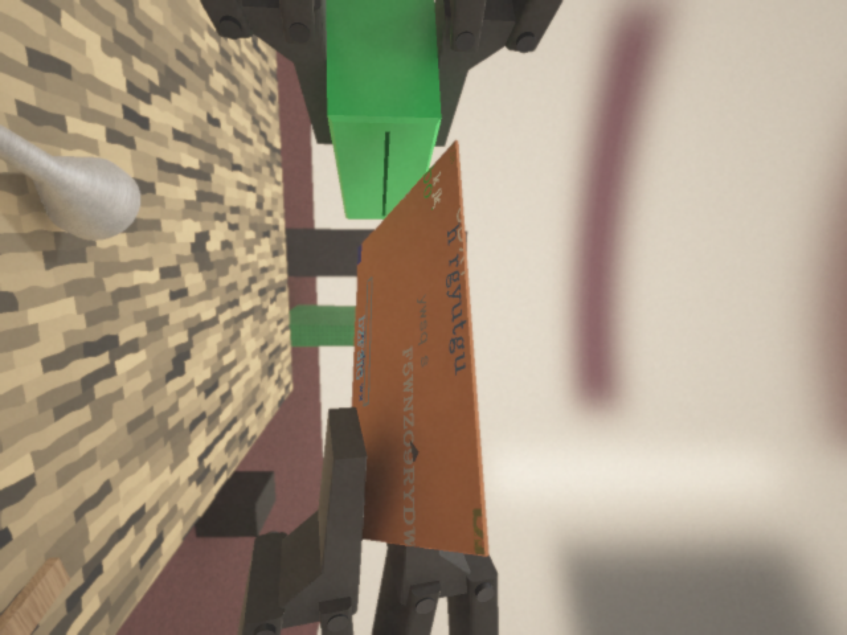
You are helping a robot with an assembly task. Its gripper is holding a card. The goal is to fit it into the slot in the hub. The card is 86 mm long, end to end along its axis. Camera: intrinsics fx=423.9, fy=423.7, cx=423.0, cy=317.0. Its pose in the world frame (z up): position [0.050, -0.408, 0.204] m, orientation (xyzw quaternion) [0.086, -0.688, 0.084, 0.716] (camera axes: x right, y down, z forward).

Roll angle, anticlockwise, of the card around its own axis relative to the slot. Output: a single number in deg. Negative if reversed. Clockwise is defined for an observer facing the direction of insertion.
-27

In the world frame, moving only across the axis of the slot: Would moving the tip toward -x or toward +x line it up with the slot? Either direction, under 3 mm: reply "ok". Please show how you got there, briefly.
Move to the right ≈ -4.2 mm, along [-0.01, -0.05, 1.00]
Move away from the viewer ≈ 14.5 mm, along [-1.00, -0.07, -0.02]
x: -4.2 × -0.01 + 14.5 × -1.0 = -14.5 mm
Final answer: -x

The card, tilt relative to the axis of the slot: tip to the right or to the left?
Right

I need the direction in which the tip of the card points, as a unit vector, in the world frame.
[-0.17, -0.99, -0.01]

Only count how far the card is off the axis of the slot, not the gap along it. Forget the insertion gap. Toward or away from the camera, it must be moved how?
Away from the camera

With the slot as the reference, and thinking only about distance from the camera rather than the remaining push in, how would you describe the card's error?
Closer to the camera than the target

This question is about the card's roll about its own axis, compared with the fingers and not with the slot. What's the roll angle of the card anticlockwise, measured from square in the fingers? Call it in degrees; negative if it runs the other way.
-18

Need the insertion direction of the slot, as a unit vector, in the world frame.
[0.07, -1.00, -0.05]

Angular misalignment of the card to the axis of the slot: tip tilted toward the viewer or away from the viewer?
Away

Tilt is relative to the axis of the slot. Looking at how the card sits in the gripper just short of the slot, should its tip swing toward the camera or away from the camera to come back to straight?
Its tip should swing 14° toward the camera.
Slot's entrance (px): [385, 182]
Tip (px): [399, 202]
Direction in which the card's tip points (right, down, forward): [-0.02, -0.92, 0.39]
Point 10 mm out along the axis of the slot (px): [386, 211]
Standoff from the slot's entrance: 13.9 mm
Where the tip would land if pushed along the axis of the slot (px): [398, 157]
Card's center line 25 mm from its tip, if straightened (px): [403, 288]
